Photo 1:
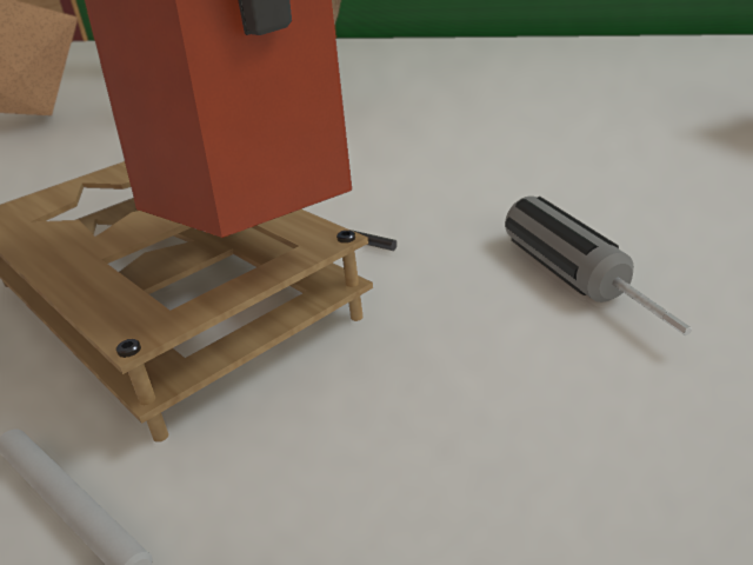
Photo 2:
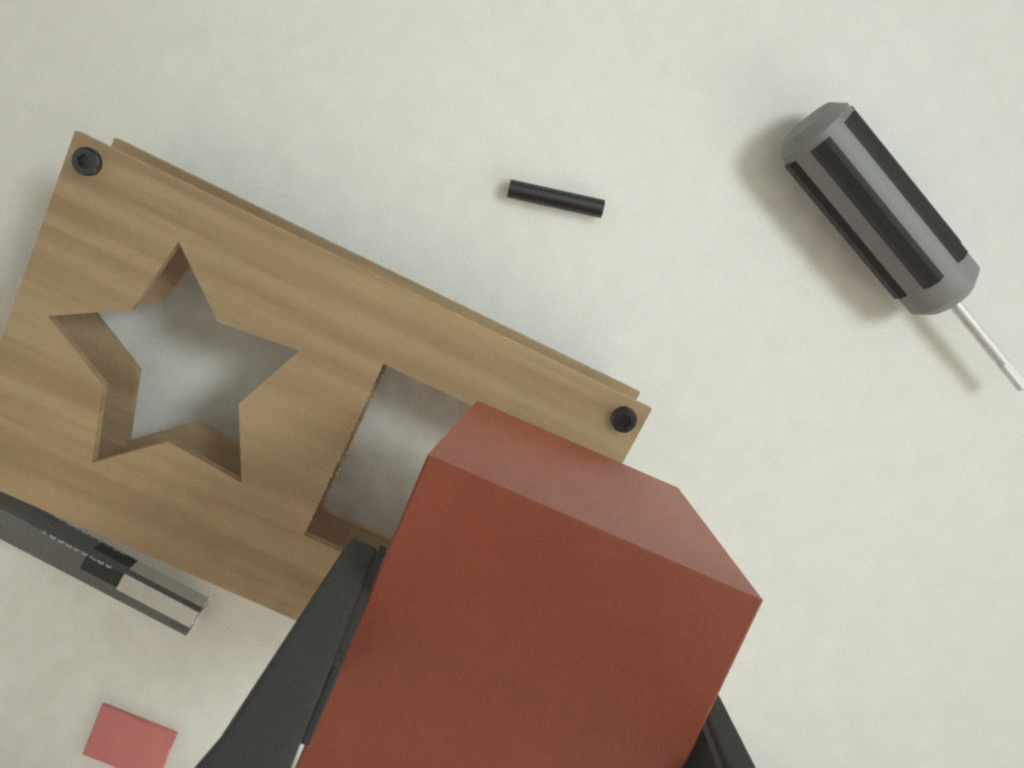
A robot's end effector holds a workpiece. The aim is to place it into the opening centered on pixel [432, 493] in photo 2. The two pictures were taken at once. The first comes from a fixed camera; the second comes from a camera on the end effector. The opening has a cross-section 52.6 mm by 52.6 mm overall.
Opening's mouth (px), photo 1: (199, 252)
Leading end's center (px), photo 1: (244, 200)
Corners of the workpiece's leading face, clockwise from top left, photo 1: (136, 210), (260, 173), (352, 191), (222, 238)
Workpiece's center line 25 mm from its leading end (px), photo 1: (230, 125)
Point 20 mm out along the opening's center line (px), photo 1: (186, 203)
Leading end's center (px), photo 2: (534, 541)
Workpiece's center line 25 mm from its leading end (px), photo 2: (531, 574)
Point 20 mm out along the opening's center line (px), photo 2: (424, 521)
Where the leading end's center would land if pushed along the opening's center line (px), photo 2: (531, 503)
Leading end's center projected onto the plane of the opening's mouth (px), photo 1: (258, 264)

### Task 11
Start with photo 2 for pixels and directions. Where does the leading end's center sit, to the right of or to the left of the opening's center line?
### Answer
Right

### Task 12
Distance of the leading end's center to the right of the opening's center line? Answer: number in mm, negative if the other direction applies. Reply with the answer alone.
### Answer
26.6

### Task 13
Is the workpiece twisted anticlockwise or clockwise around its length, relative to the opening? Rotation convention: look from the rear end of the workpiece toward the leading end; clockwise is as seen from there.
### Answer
Anticlockwise

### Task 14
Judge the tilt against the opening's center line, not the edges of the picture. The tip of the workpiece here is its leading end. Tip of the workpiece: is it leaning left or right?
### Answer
Right.

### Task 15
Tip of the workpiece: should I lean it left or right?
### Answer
Left.

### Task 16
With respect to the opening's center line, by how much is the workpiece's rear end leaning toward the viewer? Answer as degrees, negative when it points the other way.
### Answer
7
